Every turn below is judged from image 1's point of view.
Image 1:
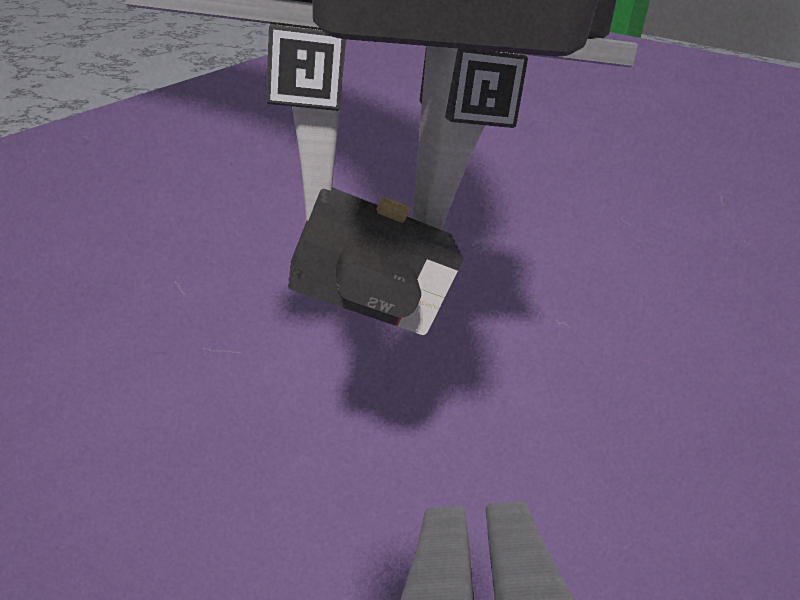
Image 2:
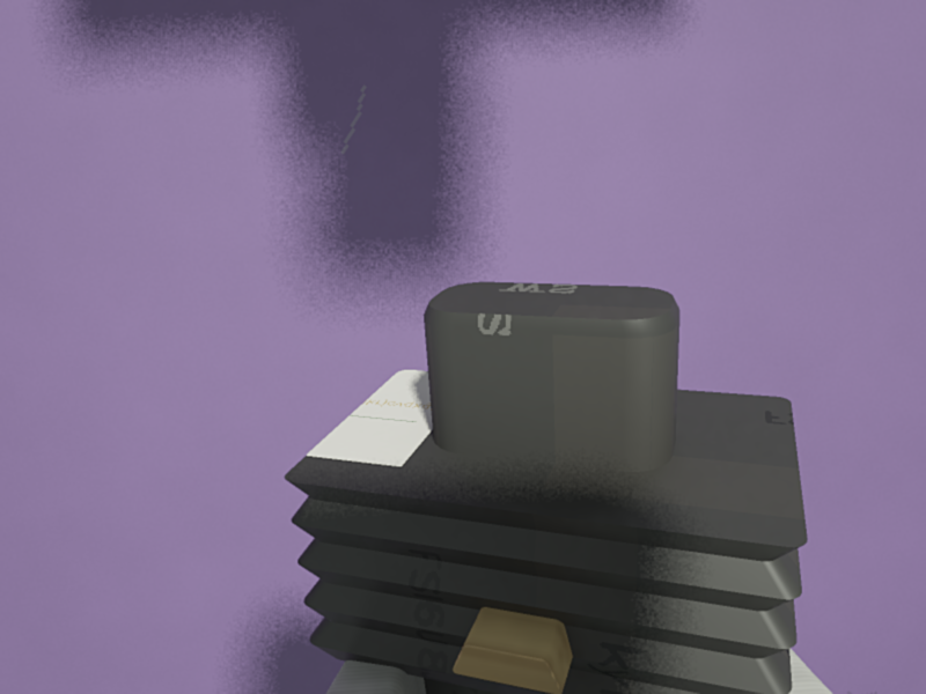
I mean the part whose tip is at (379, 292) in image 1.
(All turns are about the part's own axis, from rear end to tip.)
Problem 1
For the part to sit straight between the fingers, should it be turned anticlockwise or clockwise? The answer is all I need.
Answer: anticlockwise
